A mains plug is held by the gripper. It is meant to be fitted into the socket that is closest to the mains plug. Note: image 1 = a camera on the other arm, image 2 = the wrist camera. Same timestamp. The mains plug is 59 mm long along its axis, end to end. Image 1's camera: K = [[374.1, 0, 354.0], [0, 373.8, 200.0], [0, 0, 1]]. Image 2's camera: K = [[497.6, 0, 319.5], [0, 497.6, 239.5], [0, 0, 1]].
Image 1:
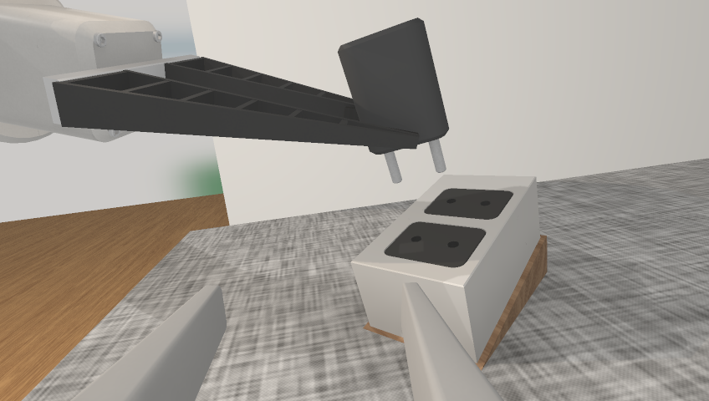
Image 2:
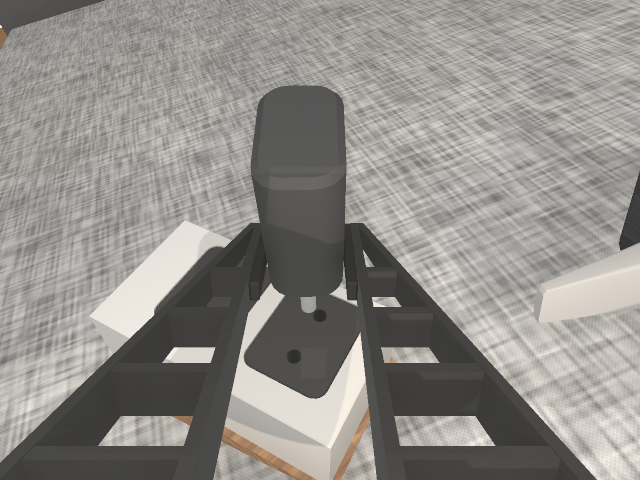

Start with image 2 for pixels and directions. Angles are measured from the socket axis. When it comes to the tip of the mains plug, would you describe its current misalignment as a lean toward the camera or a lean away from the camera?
Away
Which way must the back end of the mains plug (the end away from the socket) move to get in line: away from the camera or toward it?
Away from the camera
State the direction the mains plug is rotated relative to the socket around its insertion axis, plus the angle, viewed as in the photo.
counterclockwise, 28°
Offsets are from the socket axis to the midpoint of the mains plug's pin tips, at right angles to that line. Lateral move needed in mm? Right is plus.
-1.2 mm
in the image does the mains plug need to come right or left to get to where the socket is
left
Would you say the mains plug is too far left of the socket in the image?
No
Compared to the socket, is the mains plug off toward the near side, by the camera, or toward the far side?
Toward the near side, 0.8 mm.
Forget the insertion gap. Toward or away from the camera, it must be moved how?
Away from the camera
